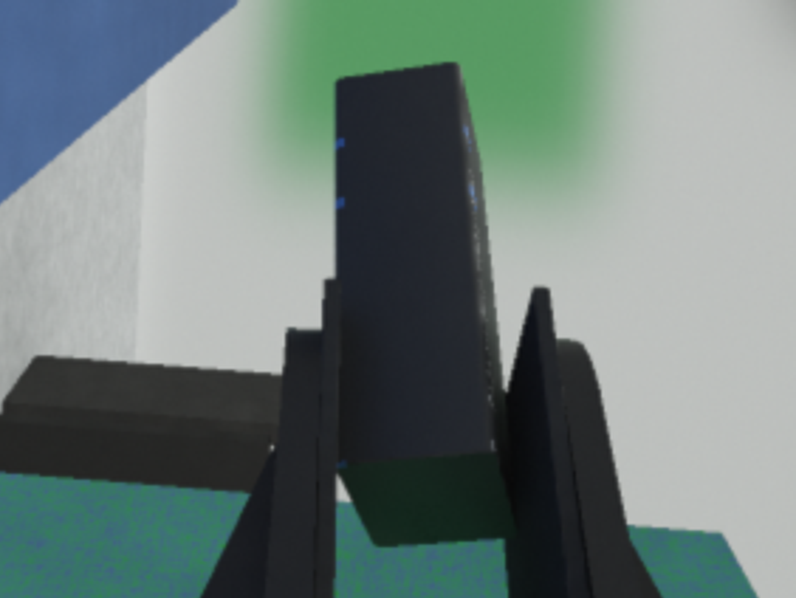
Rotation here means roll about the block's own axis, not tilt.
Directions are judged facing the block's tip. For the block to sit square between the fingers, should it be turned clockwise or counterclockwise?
counterclockwise
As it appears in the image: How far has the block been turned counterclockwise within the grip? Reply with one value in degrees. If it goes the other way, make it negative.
+14
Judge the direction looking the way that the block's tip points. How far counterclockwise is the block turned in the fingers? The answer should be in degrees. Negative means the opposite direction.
+14
